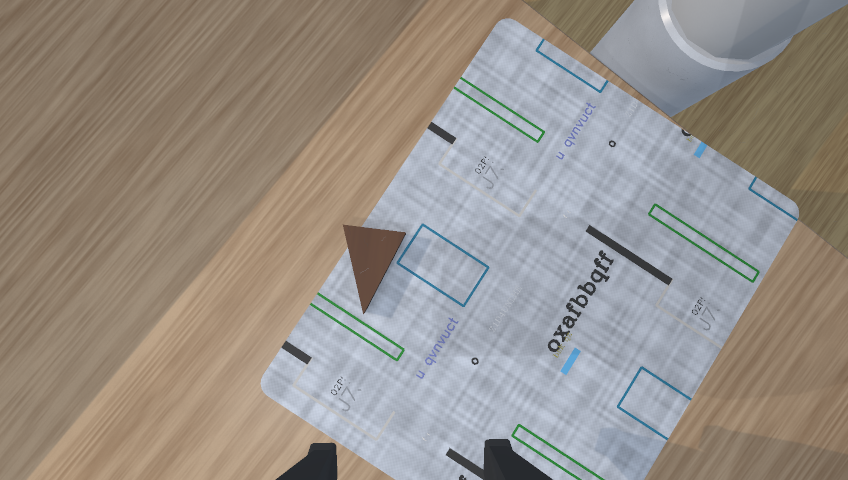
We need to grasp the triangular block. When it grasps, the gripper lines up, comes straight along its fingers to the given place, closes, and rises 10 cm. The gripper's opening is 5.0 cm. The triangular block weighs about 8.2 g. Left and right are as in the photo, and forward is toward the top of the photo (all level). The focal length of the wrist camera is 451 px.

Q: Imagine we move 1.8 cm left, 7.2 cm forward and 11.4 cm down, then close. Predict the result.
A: It's held firmly, and lifts cleanly.

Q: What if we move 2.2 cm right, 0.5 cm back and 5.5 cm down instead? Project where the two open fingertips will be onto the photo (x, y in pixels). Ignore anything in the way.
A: (403, 419) and (511, 417)

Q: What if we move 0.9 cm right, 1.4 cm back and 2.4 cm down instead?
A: (371, 470) and (497, 467)

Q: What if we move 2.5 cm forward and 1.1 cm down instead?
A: (342, 379) and (478, 376)

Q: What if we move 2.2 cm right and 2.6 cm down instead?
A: (402, 431) and (527, 428)
